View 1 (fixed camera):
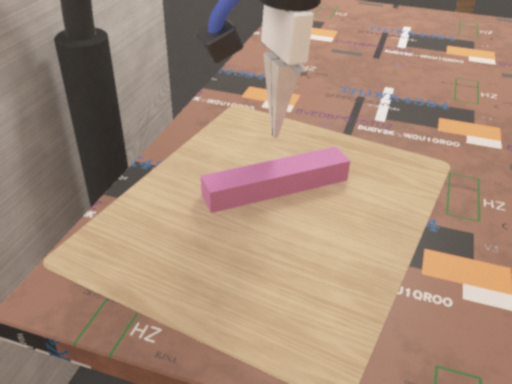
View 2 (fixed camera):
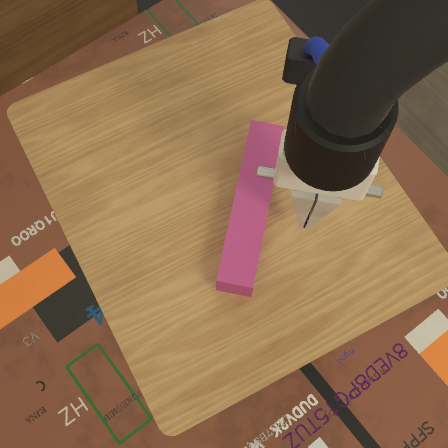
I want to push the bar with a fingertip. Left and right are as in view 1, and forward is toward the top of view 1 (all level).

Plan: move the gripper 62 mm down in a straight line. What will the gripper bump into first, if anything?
The table
